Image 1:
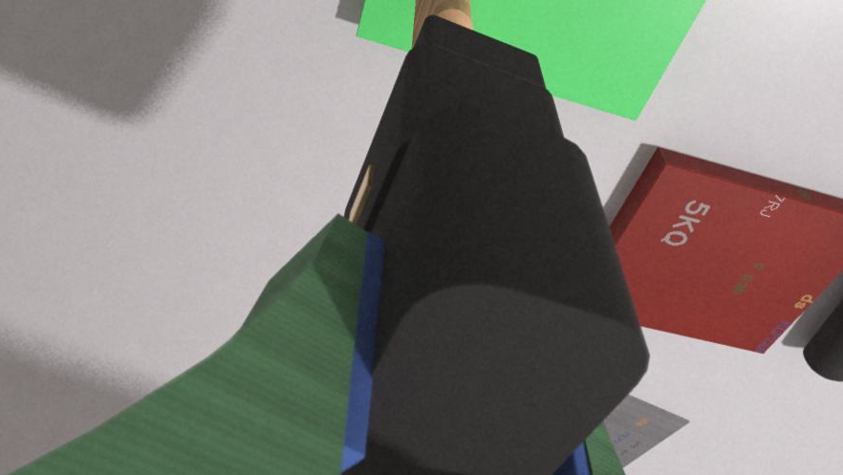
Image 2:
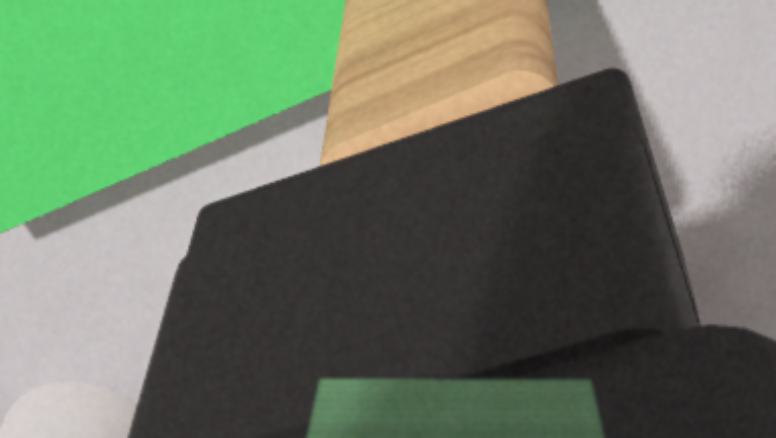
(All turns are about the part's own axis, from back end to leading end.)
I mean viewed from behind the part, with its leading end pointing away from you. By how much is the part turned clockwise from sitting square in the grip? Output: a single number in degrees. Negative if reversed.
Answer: -20
